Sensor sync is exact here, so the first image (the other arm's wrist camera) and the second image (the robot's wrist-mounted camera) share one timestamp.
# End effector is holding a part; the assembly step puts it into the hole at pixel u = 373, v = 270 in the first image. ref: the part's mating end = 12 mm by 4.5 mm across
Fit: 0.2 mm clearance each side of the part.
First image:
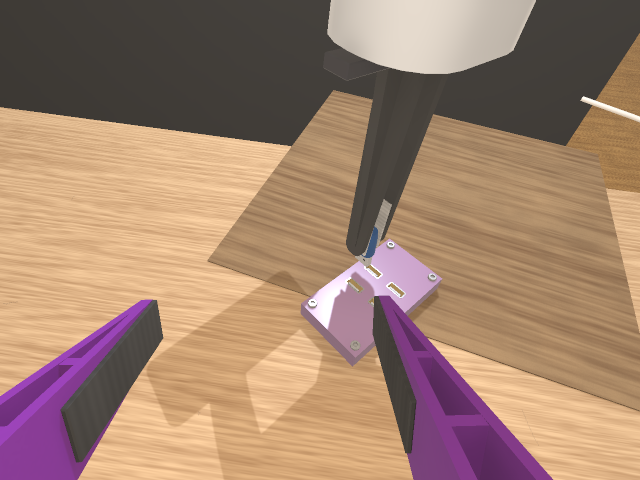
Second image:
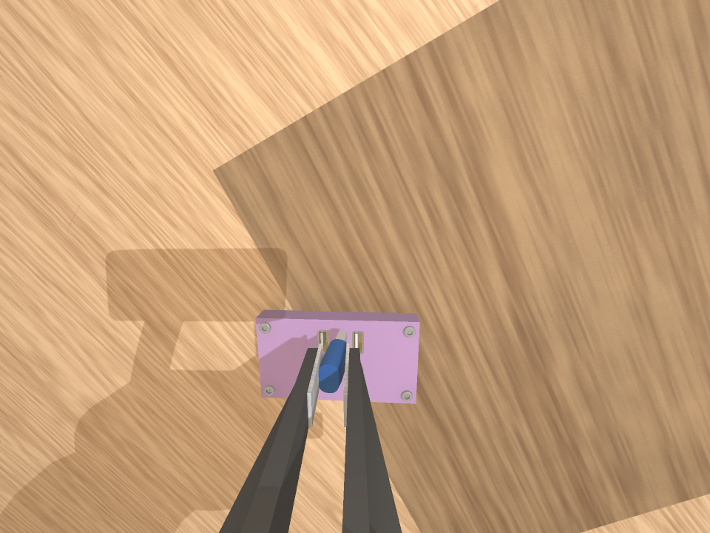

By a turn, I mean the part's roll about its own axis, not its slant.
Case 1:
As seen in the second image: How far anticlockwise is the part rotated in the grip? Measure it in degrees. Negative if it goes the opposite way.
-2
